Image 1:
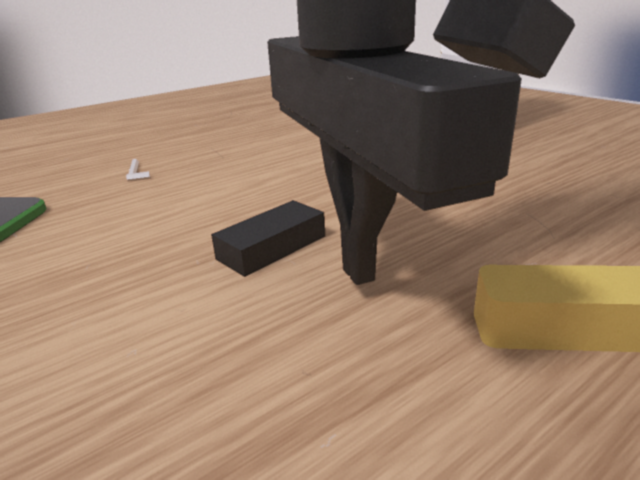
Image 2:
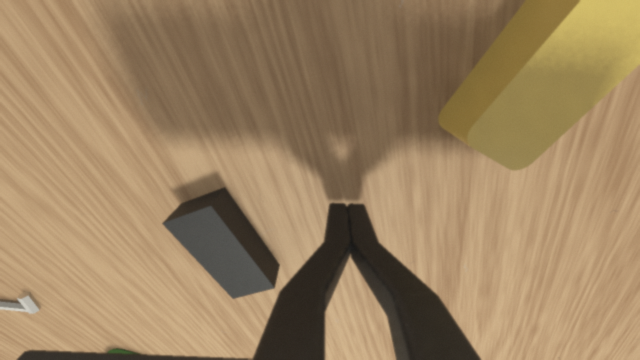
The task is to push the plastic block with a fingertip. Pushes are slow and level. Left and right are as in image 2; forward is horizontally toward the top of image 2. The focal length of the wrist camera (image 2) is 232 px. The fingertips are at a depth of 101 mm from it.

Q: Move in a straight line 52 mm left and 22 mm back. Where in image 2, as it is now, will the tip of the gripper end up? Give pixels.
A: (237, 246)

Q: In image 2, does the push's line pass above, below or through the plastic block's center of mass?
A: Through it

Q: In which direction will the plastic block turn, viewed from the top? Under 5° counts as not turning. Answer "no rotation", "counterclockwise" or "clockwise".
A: no rotation
